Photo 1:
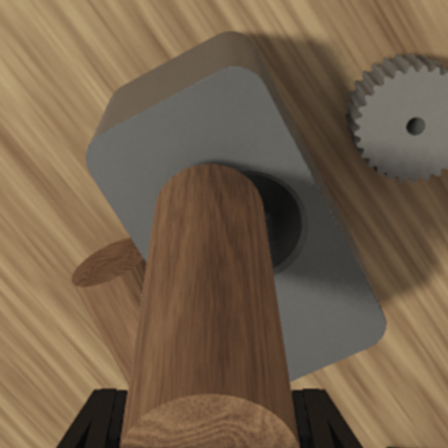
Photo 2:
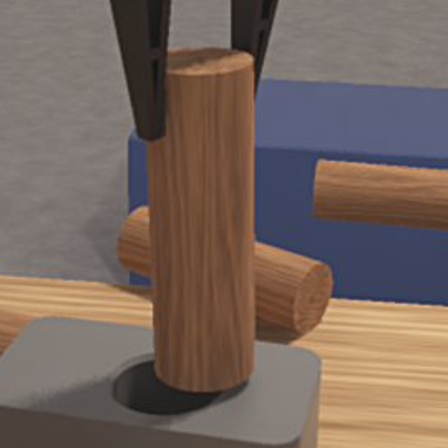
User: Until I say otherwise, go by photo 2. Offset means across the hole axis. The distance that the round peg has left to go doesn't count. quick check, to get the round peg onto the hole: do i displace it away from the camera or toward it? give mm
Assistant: toward the camera, 3.9 mm

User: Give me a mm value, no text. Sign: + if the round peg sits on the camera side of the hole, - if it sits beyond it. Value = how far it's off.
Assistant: -3.9

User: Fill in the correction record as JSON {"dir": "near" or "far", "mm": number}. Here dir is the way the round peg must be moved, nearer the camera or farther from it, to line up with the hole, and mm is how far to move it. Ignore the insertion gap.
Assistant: {"dir": "near", "mm": 3.9}

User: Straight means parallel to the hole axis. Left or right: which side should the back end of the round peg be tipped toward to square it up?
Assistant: Right

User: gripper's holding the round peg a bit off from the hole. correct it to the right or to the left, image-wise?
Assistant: to the left

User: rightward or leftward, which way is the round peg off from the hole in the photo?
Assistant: rightward

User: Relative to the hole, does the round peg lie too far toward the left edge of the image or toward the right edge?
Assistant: It lies too far toward the right edge.
